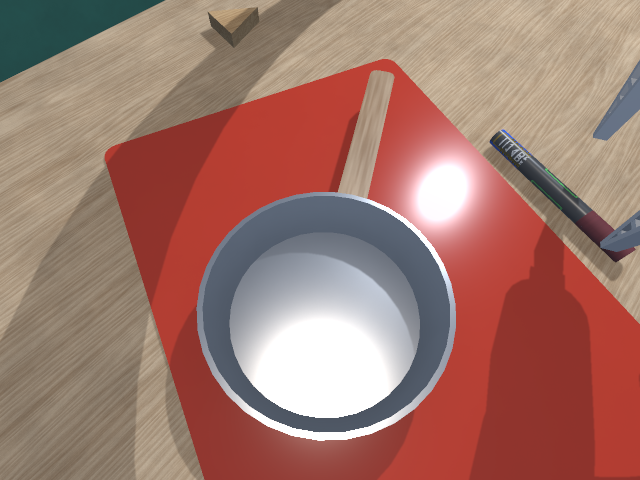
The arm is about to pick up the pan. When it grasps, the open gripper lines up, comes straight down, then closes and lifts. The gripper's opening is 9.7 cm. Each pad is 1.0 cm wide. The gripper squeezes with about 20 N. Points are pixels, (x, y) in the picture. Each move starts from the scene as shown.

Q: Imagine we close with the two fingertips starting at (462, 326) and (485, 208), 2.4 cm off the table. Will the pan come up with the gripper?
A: No.

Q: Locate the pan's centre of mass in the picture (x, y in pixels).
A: (329, 293)

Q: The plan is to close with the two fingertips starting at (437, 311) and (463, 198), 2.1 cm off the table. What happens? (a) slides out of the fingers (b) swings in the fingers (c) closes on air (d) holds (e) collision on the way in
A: e
